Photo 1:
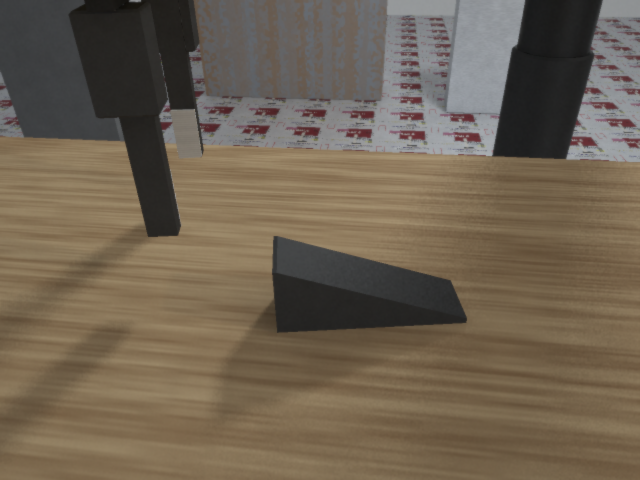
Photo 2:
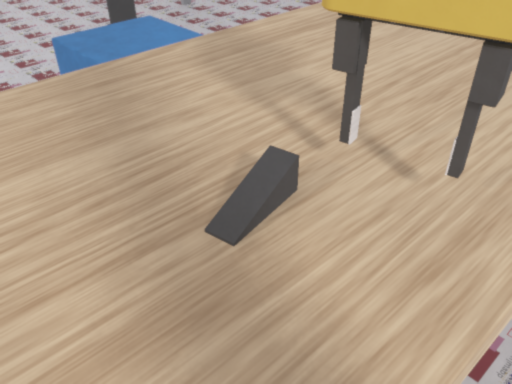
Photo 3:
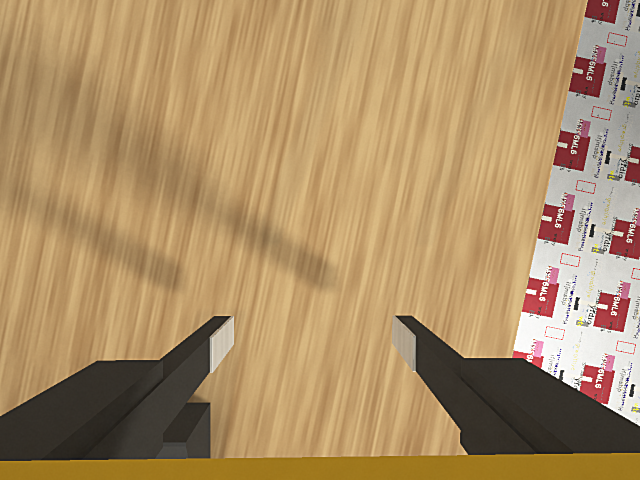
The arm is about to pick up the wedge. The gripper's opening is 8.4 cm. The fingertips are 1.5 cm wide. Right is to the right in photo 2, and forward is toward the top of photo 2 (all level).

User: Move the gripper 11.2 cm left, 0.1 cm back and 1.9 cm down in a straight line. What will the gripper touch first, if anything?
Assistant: Nothing
